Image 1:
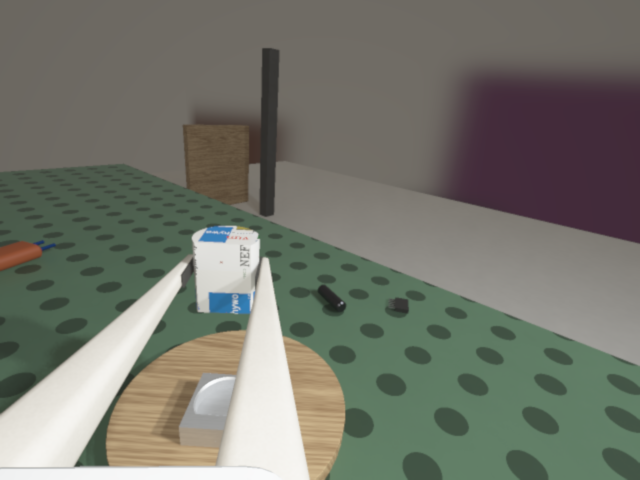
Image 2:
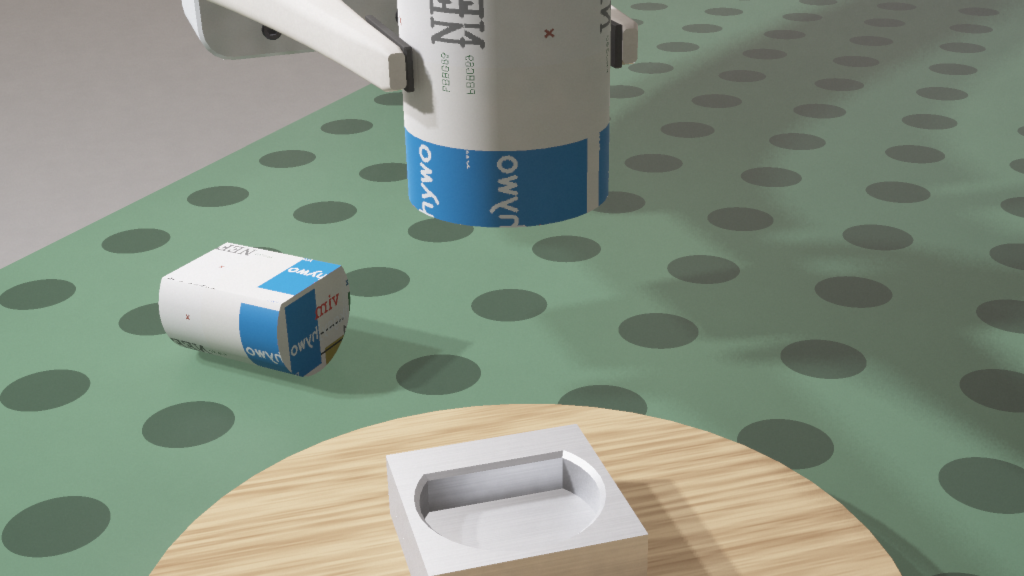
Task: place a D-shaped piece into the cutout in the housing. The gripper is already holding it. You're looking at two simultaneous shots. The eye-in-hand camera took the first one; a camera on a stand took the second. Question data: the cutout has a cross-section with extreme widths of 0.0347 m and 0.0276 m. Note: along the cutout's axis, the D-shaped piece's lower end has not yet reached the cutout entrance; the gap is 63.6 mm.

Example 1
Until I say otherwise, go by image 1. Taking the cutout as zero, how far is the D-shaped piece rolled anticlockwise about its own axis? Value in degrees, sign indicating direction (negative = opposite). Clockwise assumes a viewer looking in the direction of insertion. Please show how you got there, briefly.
Across its leading end, its midline runs from [197, 302] to [258, 304]
Matched to the cutout, that would run from [198, 300] to [257, 305]
So it's rolled about 4° anticlockwise
So: 4
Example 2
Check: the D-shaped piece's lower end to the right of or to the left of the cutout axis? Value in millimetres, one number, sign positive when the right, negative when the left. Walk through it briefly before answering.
Leading end at [228, 303], cutout at [225, 399]
Gap along the axis ≈ 63.6 mm
Pushed straight in, it lands at [229, 391]
Its miss has a component of 4.2 px to the right
Scale that way ≈ 1.71 px/mm
Offset = 4.2 / 1.71 = 2.5 mm
So: 2.5
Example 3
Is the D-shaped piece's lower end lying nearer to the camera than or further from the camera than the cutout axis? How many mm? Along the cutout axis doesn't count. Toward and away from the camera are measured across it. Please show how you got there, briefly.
Image 1: leading end at [228, 303], cutout at [225, 399]
Image 2: leading end at [508, 190], cutout at [509, 492]
Let g be the gap along the axis, d the offset away from image 1's camera, and s the offset to the right in image 1
s ≈ 2.4 mm
In image 1 it looks 48.2 mm out along the axis: 0.69 g + 0.72 d - 0.01 s = 48.2
In image 2 it looks 49.1 mm out along the axis: 0.83 g - 0.48 d - 0.28 s = 49.1
Solving: g = 63.5 mm, d = 6.1 mm
So: 6.1 mm further
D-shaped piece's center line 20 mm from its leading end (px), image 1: [227, 270]
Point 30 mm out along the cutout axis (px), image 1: [224, 360]
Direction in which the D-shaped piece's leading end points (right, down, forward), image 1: [-0.08, 0.93, 0.37]
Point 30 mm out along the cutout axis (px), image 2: [506, 353]
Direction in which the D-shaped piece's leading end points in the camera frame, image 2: [0.02, 0.91, 0.42]
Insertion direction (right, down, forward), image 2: [0.02, 0.91, 0.42]
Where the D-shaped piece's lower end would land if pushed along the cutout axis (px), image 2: [515, 512]
